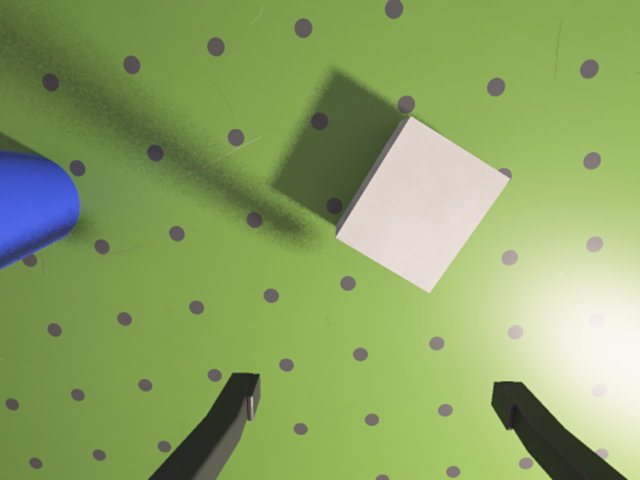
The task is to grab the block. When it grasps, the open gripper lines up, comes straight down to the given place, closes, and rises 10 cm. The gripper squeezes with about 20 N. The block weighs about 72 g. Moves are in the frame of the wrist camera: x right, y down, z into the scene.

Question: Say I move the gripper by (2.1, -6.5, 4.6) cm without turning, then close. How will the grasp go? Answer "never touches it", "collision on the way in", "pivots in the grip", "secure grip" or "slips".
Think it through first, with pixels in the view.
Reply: Open fingertips: (317, 218) and (493, 221)
Their height above the table: 0.6 cm
Way in: clear.
The fingers overlap it by 2.1 cm from their tips.
Width at the pads: 6.1 cm
Once gripped, the pads press on it about 25° from head-on.
Weight: about 72 g
Center of mass: (414, 204), 1.1 cm horizontally from the middle of where it's gripped
The pads can hold that.
Answer: secure grip
